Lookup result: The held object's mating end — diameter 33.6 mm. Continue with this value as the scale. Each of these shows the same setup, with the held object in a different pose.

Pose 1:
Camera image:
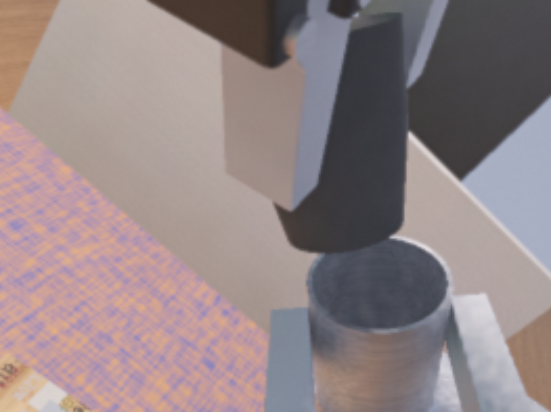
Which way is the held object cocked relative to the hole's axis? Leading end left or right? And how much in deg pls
Right, 9°
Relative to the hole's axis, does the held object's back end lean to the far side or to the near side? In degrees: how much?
Far side, 15°
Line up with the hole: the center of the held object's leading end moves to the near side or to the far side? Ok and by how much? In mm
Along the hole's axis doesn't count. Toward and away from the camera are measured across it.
Near side, 1.9 mm
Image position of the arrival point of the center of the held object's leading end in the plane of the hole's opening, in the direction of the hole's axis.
(345, 274)

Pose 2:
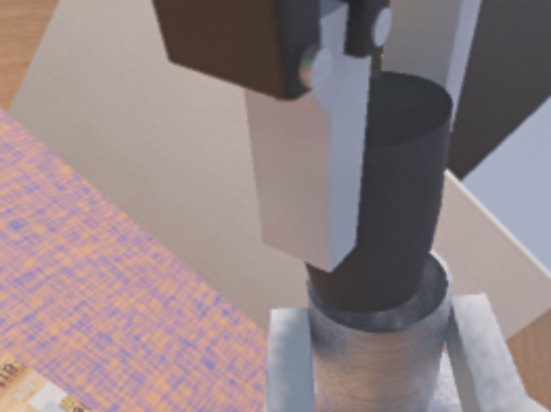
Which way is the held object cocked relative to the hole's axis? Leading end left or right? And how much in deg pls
Right, 3°
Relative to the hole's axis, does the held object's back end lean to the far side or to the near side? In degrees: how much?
Far side, 2°
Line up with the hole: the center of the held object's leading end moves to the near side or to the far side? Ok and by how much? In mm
Far side, 2.1 mm
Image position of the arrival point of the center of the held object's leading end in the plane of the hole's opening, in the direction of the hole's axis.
(367, 284)

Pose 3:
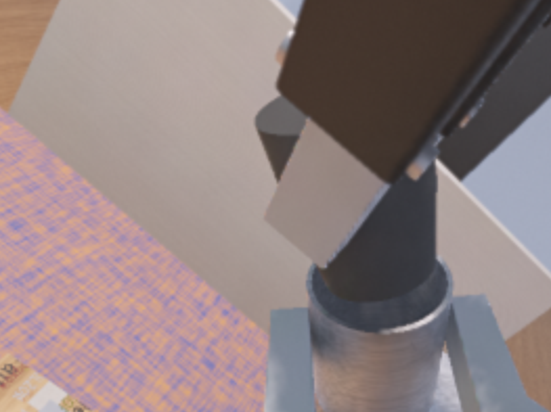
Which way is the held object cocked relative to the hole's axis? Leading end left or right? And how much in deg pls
Right, 13°
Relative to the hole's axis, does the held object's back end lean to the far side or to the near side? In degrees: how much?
Far side, 7°
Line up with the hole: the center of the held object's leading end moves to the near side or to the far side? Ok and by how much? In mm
0.0 mm
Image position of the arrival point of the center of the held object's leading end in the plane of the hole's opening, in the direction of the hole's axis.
(379, 279)

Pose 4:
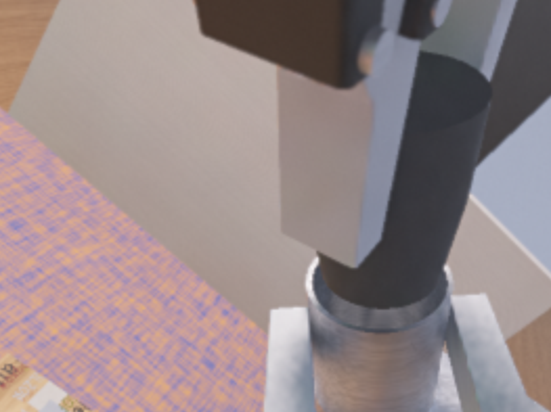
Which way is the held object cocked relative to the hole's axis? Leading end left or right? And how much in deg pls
0°
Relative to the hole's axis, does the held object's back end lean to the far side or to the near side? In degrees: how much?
Far side, 1°
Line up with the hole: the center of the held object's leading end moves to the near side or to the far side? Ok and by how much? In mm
Far side, 6.6 mm
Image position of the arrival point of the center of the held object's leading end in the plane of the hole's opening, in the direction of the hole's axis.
(379, 297)

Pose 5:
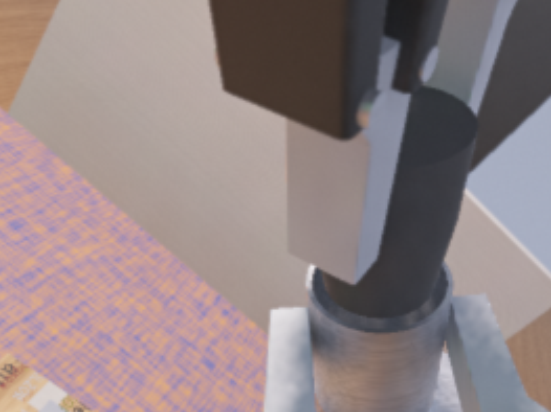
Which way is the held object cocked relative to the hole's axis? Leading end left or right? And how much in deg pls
0°
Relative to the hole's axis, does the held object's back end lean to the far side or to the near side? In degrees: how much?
0°
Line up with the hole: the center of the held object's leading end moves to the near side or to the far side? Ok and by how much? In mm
0.0 mm
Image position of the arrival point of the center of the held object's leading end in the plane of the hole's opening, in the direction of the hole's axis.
(379, 279)

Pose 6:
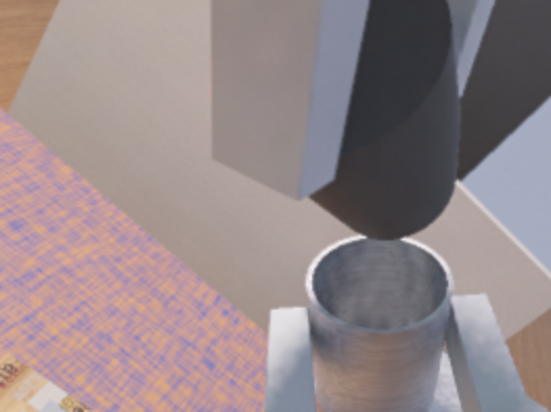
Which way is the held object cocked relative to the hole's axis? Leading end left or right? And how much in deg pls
Right, 14°
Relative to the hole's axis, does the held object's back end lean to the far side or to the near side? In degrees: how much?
Near side, 30°
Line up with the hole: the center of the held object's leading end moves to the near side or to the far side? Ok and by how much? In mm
Near side, 2.1 mm
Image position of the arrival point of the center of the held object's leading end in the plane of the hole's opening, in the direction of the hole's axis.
(387, 274)

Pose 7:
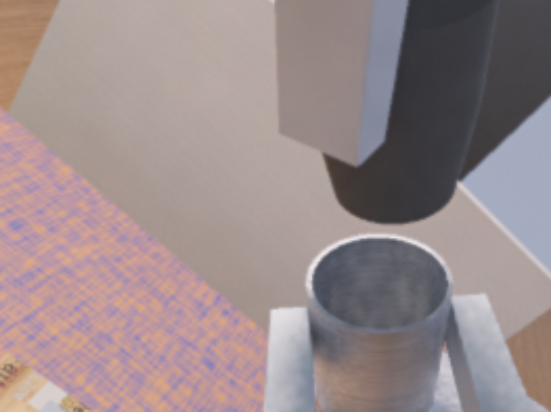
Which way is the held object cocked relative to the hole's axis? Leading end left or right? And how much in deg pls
Right, 3°
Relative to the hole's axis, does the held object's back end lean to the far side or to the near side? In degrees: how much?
Near side, 6°
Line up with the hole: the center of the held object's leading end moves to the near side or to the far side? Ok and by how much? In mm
Near side, 5.5 mm
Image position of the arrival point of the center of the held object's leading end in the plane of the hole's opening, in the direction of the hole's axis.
(389, 265)

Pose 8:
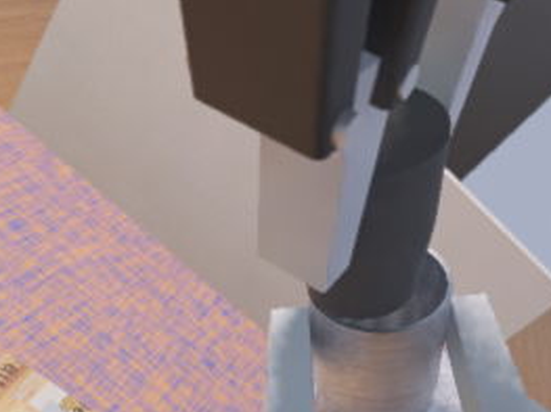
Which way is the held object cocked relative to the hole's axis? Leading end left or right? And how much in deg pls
Right, 2°
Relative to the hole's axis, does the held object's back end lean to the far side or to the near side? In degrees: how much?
Near side, 3°
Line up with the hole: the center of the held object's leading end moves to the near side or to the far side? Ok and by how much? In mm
Far side, 0.6 mm
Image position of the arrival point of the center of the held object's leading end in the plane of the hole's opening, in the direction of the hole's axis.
(362, 280)
